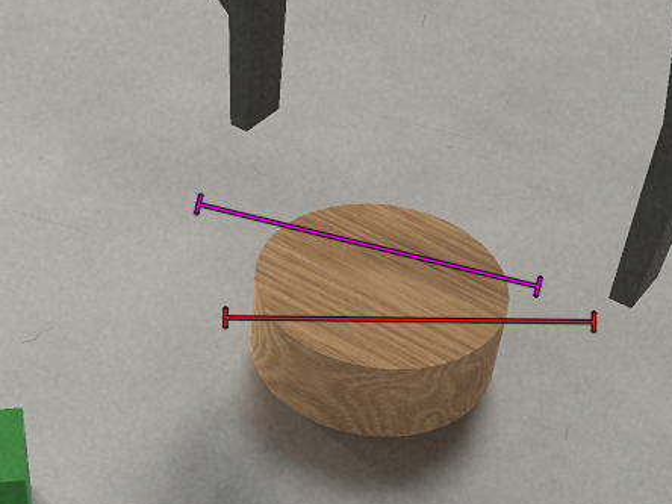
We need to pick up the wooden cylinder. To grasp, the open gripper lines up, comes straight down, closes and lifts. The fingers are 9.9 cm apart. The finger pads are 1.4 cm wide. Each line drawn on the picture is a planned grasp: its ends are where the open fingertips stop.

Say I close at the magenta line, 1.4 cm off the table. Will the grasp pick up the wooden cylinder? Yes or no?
No
